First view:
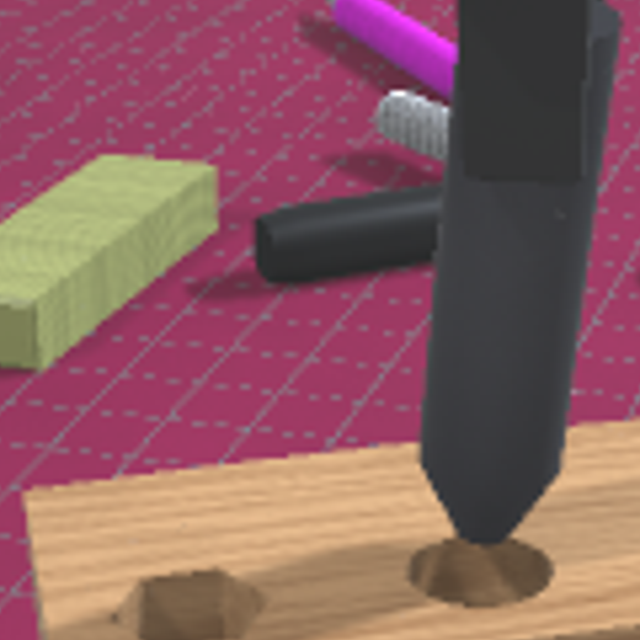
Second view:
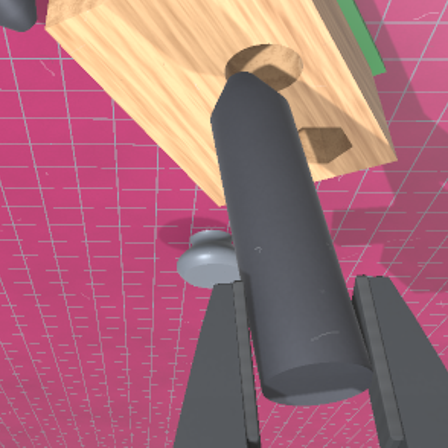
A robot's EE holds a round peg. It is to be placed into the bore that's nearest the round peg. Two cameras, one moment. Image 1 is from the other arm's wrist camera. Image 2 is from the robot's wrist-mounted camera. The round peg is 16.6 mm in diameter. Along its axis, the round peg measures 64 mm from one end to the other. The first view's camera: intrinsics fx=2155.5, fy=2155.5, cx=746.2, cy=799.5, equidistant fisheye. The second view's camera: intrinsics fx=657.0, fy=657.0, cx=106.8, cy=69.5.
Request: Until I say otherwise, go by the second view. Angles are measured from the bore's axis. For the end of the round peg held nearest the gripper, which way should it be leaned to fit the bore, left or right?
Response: left
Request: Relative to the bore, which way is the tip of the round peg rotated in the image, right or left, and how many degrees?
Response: Left, 5 degrees
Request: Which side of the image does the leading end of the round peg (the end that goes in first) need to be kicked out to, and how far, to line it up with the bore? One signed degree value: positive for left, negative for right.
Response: -5°
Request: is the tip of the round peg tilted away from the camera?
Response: yes
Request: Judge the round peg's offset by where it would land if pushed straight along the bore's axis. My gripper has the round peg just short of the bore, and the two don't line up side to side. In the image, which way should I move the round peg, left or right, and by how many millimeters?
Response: Right, 5.0 mm
